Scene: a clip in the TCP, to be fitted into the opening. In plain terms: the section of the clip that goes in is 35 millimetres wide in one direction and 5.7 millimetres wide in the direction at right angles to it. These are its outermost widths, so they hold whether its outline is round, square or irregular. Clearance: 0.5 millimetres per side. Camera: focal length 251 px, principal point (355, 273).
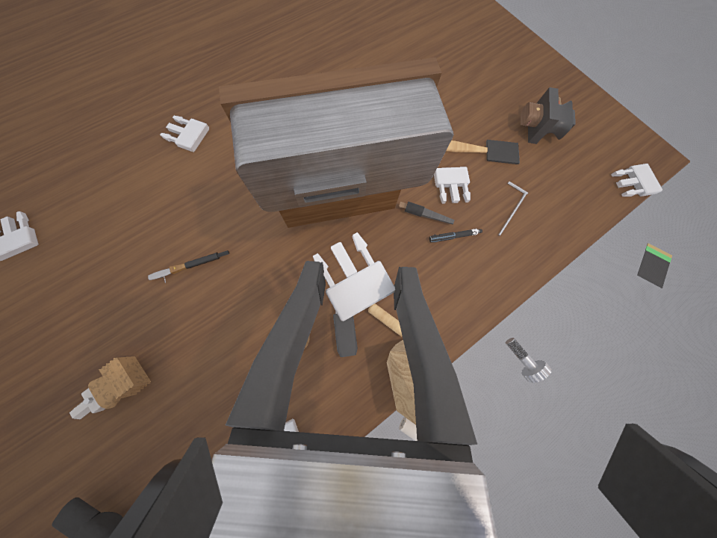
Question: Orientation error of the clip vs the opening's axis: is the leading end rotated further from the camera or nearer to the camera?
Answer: Nearer
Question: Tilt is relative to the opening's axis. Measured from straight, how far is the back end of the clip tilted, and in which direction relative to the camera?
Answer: 11°, away from the camera
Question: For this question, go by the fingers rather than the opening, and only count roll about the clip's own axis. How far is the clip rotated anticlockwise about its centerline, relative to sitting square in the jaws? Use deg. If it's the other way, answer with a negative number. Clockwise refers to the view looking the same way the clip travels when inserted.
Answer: -7
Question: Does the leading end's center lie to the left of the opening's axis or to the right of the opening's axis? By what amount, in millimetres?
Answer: Left, 4.2 mm
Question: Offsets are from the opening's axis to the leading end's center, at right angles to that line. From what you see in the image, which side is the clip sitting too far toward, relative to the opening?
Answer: The left
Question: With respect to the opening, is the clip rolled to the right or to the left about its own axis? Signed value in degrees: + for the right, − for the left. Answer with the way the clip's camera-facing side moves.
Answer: 0
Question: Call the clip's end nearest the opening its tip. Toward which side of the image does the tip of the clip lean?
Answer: Left
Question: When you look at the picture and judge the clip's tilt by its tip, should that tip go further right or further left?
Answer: The tip should go further right.
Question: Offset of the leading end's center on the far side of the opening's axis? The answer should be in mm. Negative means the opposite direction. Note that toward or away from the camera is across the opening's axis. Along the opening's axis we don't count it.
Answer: 4.9
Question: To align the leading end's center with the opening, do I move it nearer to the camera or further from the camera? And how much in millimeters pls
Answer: Nearer, 4.9 mm
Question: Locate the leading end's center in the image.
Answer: (335, 244)
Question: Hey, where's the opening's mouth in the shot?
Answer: (331, 195)
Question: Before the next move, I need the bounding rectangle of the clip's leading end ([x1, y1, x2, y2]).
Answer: [312, 232, 357, 257]
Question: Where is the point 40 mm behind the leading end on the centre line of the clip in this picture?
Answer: (366, 300)
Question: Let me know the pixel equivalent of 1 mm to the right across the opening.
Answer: 1.6
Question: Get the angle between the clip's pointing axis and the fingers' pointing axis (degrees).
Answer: 46 degrees
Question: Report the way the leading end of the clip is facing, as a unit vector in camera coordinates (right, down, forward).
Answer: [-0.48, -0.87, 0.04]
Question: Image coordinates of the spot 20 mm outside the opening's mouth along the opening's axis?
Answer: (337, 223)
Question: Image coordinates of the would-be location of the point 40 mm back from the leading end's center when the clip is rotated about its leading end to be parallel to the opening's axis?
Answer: (348, 307)
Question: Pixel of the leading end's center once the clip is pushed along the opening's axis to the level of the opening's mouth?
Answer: (326, 200)
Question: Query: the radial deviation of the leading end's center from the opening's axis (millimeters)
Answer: 6.5 mm
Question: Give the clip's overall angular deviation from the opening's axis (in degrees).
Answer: 20 degrees
